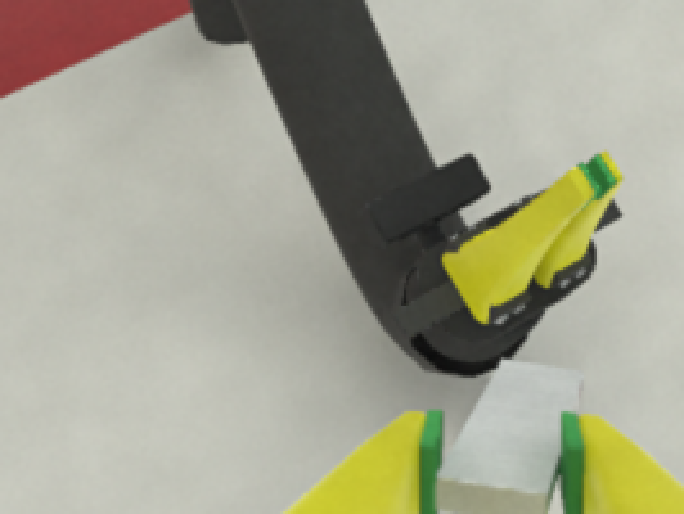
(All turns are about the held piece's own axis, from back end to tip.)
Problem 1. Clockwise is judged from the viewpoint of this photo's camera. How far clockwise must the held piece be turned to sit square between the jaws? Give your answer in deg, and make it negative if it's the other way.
-5
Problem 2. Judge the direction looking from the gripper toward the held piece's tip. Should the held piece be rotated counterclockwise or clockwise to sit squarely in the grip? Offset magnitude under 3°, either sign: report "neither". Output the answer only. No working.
counterclockwise
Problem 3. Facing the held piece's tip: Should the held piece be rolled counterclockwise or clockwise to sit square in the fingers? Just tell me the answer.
clockwise
